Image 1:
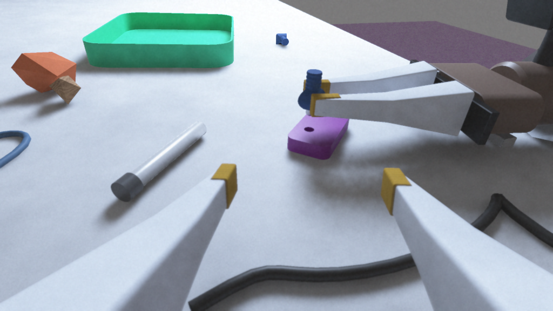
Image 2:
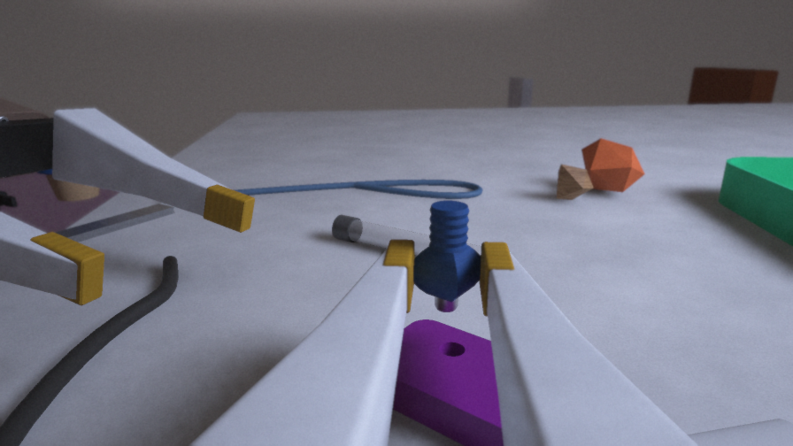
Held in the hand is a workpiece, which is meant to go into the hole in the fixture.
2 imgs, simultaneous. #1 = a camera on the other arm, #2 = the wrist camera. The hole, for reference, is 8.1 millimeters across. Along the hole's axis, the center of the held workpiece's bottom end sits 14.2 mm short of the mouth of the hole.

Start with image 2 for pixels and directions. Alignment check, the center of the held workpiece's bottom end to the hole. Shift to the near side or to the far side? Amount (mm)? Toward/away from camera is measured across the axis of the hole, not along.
0.8 mm to the near side
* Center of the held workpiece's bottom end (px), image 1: (310, 114)
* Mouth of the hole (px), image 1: (309, 129)
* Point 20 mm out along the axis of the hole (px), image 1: (311, 105)
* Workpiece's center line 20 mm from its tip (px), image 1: (312, 89)
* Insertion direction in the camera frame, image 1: [-0.04, 0.83, 0.55]
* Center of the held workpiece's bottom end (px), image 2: (446, 307)
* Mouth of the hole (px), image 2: (452, 349)
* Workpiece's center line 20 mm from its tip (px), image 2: (448, 247)
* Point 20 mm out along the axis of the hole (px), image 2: (454, 292)
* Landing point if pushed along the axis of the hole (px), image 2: (444, 347)
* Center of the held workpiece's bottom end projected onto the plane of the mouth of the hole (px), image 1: (308, 130)
